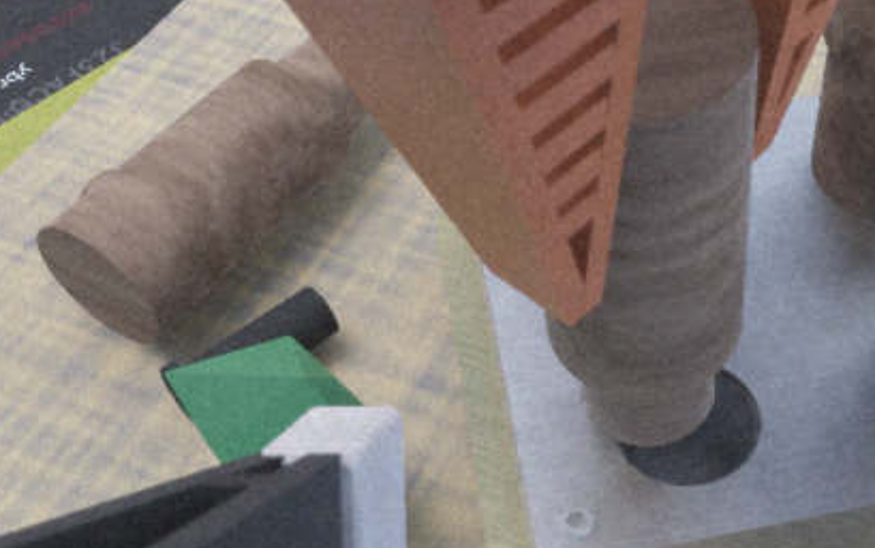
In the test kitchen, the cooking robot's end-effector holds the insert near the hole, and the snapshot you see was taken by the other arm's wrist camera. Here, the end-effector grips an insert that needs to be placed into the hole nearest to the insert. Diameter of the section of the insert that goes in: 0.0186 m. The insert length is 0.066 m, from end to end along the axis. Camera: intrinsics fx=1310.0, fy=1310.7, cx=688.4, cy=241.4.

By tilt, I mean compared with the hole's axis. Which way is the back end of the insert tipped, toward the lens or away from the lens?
Toward the lens

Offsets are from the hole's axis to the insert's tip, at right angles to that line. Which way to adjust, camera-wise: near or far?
Near.

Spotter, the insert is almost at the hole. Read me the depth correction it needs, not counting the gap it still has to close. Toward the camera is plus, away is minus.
+3.5 mm

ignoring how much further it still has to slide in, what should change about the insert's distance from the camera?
make it closer

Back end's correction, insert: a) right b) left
a

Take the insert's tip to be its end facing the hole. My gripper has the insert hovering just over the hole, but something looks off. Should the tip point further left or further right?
Further left.

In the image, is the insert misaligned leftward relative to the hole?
Yes

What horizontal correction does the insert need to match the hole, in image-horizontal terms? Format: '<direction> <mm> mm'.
right 5.4 mm

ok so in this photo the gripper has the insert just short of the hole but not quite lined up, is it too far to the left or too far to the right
too far to the left
